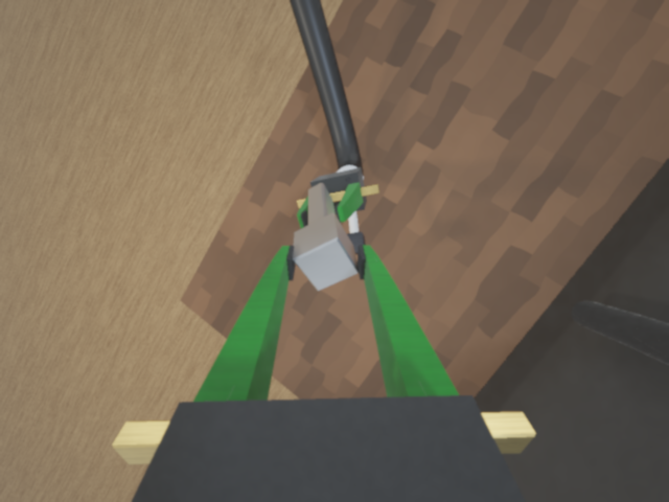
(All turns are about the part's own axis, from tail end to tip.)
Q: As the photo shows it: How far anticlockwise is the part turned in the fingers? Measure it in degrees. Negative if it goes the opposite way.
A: 28.3

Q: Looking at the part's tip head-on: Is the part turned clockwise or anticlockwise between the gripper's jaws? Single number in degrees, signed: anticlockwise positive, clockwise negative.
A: -28.3

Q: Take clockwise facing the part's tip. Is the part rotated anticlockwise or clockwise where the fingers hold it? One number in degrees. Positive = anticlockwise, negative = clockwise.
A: -28.3

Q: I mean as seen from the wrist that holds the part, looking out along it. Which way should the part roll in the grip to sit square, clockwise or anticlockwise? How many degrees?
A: clockwise, 28.3 degrees
